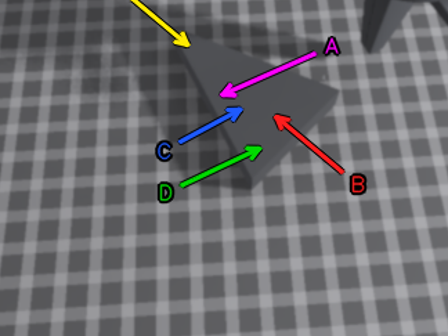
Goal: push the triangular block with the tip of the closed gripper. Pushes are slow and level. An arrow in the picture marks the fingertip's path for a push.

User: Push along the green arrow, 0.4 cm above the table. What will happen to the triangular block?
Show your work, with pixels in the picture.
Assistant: The push goes from (182, 185) to (259, 148).
In the picture, it goes mostly right.
The center of mass is at (251, 102).
The push's line passes below the center of mass.
Pushing right, below the center of mass, turns it counterclockwise.
Answer: It slides, and turns counterclockwise by about 20° (seen from above).
